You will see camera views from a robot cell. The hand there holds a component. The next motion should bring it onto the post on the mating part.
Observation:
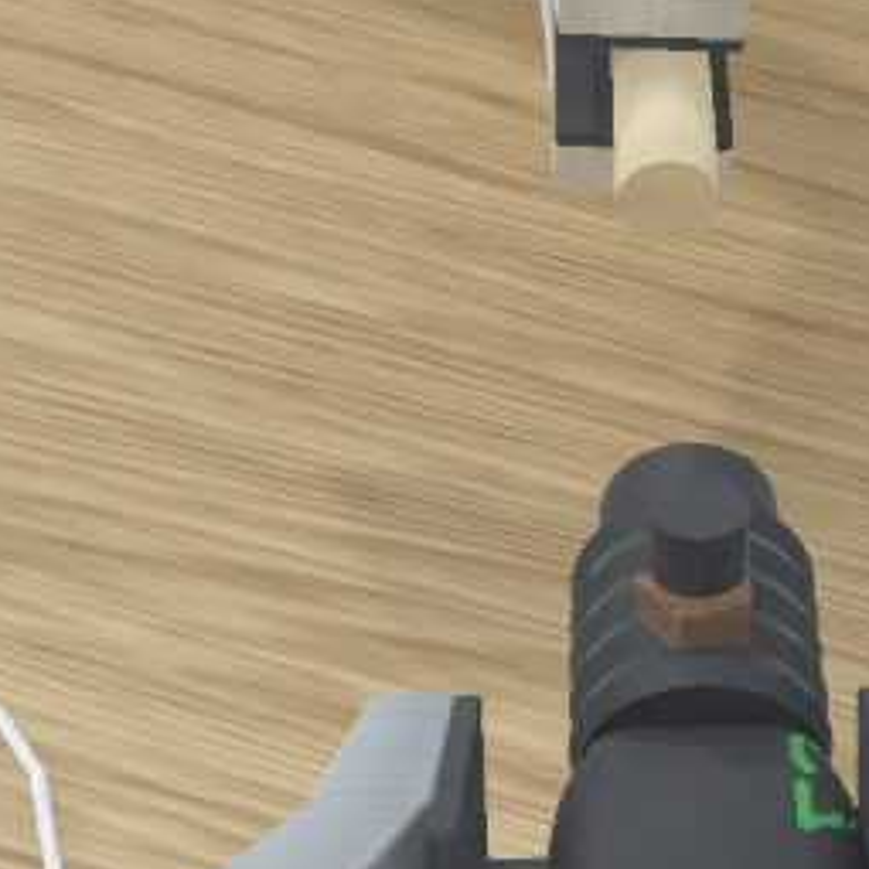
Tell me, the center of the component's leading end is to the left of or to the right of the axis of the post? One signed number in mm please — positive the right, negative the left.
0
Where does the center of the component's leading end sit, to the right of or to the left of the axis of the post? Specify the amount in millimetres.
0 mm
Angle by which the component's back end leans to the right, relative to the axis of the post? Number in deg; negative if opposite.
0
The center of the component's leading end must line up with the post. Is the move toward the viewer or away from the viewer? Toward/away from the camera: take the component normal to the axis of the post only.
Away
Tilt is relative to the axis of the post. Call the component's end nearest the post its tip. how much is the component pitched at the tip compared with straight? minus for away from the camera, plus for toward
-6°
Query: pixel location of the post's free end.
[667, 203]
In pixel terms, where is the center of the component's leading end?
[688, 510]
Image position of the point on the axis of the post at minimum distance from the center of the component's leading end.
[686, 560]
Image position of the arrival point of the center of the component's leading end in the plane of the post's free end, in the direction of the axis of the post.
[669, 153]
